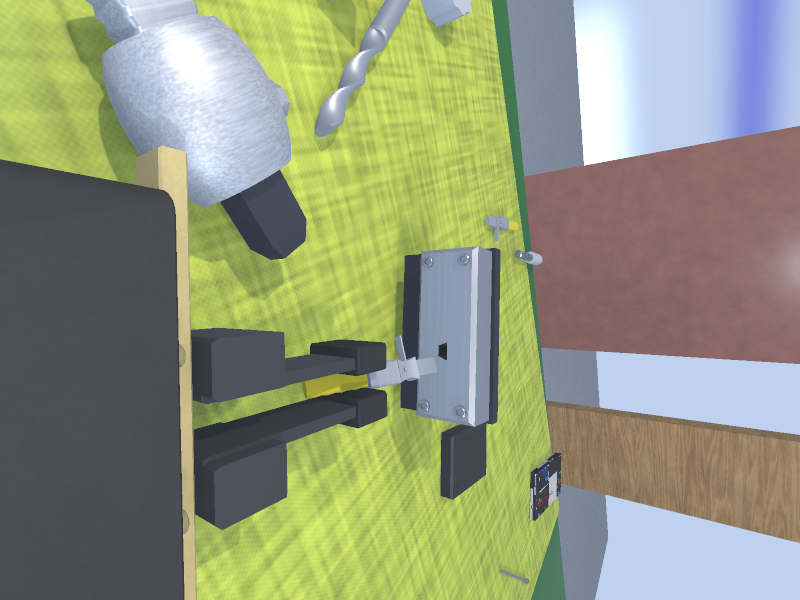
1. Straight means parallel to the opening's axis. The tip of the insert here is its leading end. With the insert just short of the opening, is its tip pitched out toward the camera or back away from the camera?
Out toward the camera
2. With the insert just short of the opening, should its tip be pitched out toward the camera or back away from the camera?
Back away from the camera
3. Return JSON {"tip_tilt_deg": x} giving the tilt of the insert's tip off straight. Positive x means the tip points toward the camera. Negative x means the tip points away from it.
{"tip_tilt_deg": 11}
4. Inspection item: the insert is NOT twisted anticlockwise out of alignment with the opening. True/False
False
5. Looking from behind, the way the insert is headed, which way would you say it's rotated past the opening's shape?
Counterclockwise.
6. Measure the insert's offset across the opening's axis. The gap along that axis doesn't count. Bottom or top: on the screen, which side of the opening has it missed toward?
bottom
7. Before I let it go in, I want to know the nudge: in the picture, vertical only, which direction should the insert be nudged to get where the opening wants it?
Up
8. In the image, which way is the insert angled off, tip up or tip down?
Tip up
